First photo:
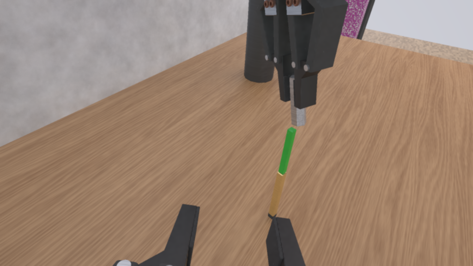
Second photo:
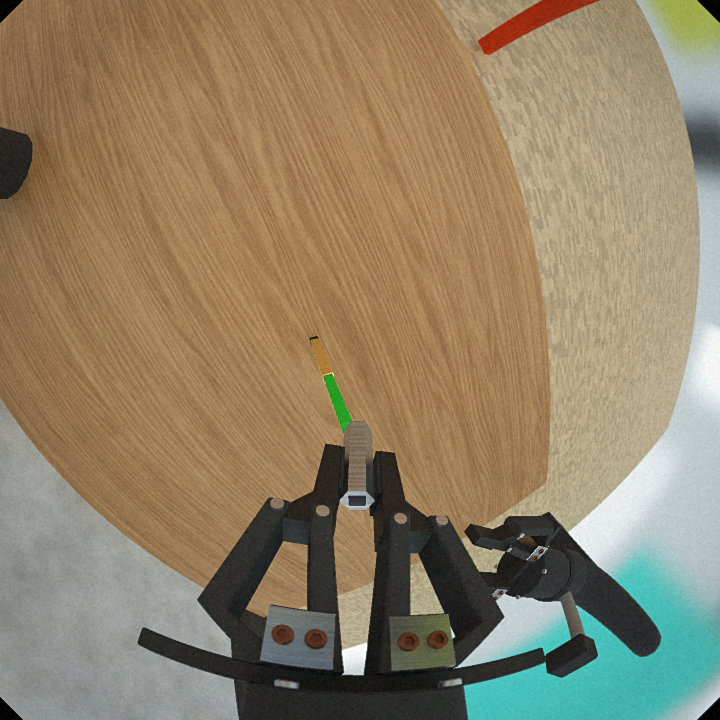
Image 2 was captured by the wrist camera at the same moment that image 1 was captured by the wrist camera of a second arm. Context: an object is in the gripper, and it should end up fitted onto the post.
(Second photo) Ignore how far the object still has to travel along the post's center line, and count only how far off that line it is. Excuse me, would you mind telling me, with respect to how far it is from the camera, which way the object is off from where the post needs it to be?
Too near the camera
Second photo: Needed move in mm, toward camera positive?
-1.9 mm
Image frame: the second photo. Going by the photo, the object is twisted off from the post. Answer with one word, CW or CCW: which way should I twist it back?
CCW
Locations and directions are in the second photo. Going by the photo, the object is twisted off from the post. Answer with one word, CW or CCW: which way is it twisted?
CW
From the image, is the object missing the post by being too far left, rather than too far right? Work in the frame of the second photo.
No
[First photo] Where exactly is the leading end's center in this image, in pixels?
(298, 123)
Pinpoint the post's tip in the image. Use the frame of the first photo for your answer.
(292, 128)
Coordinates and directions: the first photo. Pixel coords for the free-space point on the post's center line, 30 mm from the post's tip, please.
(298, 101)
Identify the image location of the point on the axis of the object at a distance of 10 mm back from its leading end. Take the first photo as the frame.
(298, 113)
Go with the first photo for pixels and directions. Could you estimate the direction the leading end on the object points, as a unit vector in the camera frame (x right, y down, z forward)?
[0.13, 0.88, 0.45]
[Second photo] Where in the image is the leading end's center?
(358, 430)
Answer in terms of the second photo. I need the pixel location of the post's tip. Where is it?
(347, 427)
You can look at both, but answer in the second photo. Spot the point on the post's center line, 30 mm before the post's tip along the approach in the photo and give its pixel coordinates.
(363, 466)
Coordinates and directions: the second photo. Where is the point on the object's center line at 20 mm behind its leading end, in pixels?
(357, 458)
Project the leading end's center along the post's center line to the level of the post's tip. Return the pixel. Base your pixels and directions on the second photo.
(354, 421)
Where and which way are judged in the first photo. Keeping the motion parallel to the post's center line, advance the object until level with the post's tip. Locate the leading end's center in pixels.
(297, 129)
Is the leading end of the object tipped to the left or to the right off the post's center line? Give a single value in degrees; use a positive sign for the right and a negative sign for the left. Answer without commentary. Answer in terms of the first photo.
13.5
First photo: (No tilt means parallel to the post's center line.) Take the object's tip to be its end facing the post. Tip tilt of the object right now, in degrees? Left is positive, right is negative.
-13.5°
